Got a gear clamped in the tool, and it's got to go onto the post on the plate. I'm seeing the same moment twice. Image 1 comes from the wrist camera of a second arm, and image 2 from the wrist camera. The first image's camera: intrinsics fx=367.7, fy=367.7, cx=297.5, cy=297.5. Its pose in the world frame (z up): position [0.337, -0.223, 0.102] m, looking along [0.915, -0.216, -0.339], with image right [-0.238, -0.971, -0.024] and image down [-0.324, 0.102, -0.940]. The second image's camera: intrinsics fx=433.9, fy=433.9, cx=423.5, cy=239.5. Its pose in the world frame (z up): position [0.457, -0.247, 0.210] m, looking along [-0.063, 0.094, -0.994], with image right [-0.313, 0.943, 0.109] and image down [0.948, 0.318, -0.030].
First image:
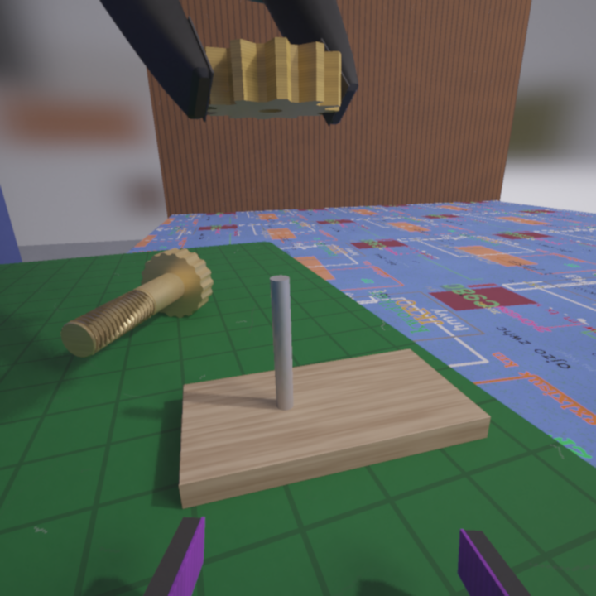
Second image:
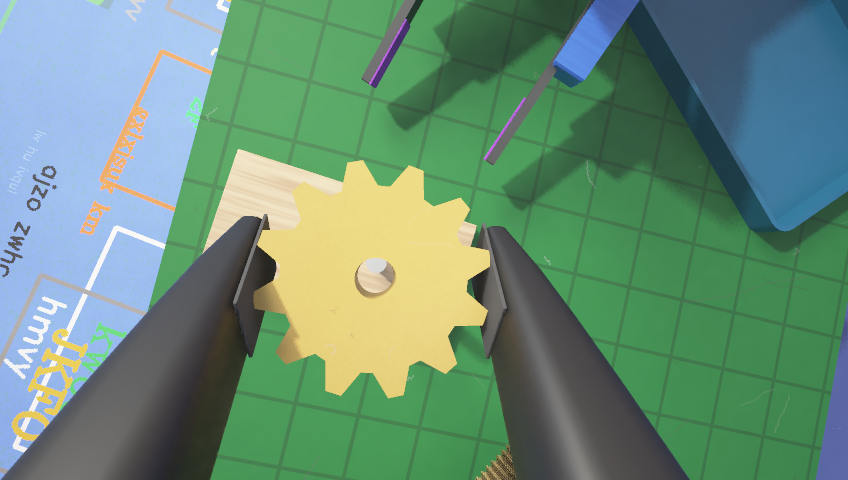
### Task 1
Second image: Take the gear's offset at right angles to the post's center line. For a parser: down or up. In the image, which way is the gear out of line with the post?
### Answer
down

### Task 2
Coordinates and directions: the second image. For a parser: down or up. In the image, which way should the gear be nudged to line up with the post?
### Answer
up

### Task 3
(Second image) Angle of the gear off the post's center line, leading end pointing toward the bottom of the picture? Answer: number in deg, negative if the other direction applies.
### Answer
0

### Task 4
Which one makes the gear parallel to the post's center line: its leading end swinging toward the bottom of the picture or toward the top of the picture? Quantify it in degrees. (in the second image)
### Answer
0°
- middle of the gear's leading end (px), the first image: (270, 110)
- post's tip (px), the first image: (279, 278)
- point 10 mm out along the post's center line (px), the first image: (278, 250)
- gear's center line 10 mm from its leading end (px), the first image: (269, 73)
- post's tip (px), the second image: (376, 262)
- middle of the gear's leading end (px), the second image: (375, 275)
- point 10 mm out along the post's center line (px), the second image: (376, 263)
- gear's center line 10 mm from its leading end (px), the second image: (375, 277)
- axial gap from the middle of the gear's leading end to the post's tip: 54 mm
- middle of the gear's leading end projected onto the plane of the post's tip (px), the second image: (375, 266)
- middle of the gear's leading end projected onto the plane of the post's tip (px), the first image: (277, 277)
